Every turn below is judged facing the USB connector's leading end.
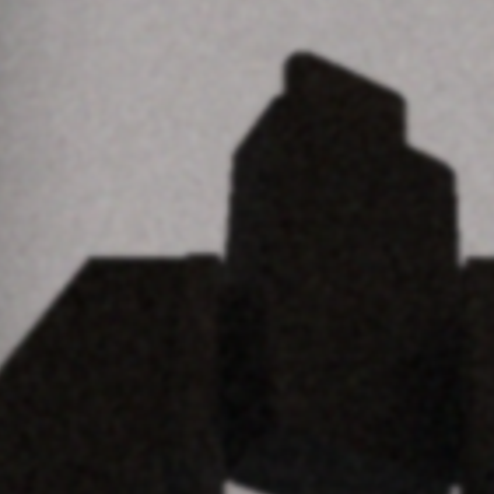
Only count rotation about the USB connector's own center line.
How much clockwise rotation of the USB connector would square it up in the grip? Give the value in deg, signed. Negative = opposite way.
30.1
